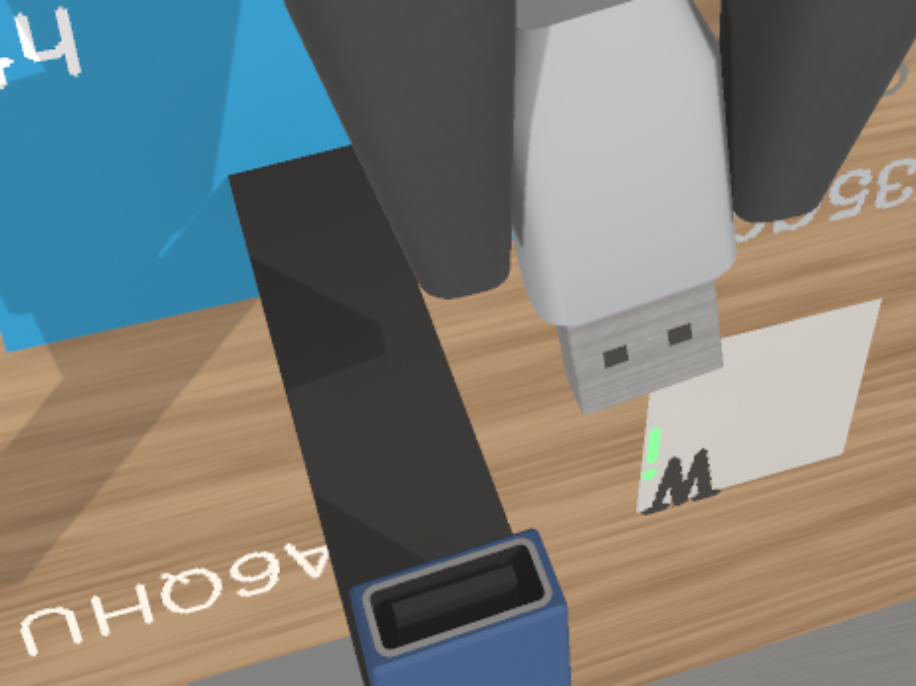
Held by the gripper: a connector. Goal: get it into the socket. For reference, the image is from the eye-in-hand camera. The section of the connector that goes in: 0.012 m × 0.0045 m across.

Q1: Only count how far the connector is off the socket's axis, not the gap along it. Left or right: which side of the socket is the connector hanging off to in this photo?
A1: right
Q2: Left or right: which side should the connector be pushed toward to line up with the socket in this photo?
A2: left
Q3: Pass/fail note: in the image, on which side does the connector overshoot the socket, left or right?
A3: Right
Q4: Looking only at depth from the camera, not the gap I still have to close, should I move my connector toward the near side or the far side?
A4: Toward the near side.
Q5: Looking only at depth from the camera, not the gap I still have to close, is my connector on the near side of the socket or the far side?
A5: It's on the far side.
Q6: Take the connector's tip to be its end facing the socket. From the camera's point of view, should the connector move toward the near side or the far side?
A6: Toward the near side.
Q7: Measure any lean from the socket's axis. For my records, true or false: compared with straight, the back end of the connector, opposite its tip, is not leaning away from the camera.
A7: False
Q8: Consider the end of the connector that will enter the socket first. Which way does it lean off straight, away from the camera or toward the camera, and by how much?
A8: Toward the camera, 1.9°
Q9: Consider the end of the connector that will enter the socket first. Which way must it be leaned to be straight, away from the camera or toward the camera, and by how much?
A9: Away from the camera, 1.9°
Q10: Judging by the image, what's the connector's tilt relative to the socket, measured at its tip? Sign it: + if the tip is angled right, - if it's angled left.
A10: 5.9°
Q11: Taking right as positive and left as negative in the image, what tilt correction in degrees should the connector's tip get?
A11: -5.9°
